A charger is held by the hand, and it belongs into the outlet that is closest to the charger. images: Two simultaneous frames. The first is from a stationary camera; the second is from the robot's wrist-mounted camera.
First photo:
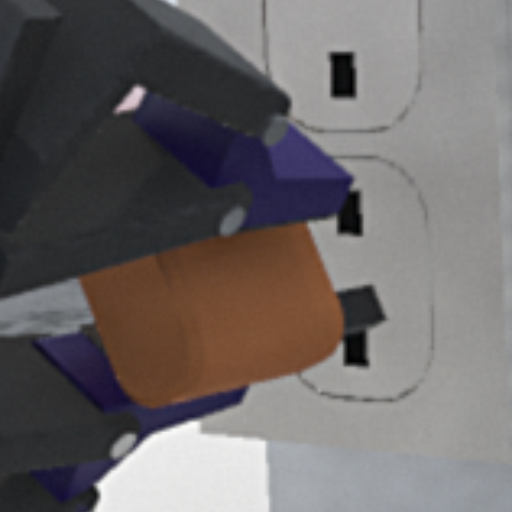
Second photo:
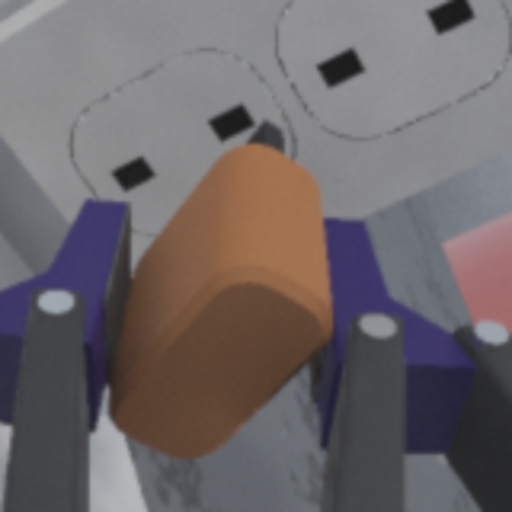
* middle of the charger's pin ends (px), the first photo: [347, 243]
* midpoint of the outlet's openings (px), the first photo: [352, 278]
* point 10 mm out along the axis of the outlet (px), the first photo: [314, 286]
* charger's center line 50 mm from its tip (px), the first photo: [131, 281]
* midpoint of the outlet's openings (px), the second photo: [181, 149]
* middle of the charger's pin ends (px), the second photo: [228, 180]
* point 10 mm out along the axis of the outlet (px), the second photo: [176, 175]
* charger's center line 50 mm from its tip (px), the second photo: [214, 369]
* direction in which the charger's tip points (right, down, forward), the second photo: [-0.02, -0.54, 0.84]
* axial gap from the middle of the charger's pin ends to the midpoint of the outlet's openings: 8.5 mm
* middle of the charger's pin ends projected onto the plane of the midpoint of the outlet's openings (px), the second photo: [229, 157]
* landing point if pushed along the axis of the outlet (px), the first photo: [379, 238]
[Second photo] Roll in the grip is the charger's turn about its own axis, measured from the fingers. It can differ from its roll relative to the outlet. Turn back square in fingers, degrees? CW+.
-31°
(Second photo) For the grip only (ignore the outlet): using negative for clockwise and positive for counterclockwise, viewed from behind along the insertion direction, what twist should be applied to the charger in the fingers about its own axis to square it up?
31°
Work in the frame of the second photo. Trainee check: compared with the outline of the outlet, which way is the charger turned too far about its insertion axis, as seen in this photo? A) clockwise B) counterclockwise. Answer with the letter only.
B
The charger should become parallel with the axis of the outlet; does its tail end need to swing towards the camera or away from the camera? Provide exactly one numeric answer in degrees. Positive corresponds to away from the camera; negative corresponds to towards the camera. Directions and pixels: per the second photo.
0
